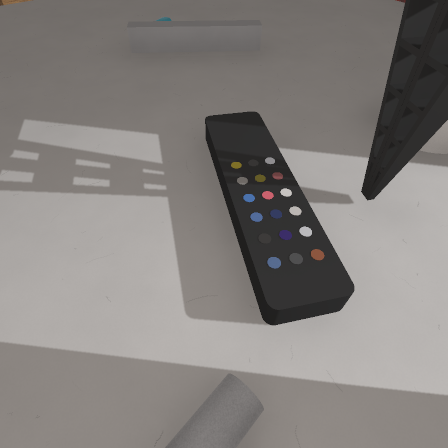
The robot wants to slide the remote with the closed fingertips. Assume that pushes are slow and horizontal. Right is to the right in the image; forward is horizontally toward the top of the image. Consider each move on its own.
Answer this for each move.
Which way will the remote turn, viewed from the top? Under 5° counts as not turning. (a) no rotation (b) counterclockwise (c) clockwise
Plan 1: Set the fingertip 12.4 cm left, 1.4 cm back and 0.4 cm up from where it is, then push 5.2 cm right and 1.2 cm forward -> a
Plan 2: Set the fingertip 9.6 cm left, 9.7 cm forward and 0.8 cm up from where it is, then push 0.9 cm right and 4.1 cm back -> a
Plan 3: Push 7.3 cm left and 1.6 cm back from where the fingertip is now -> c
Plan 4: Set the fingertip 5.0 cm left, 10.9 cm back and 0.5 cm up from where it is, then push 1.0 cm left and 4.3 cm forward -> a
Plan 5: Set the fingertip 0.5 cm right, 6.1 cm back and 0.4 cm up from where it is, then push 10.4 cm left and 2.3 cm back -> c
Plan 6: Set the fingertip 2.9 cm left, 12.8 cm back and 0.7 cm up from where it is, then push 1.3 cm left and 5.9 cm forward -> a
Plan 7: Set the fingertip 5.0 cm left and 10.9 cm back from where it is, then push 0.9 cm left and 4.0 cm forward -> a
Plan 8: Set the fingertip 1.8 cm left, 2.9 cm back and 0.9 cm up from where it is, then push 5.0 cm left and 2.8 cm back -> c
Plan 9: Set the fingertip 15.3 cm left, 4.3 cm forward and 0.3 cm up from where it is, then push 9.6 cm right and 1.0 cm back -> c
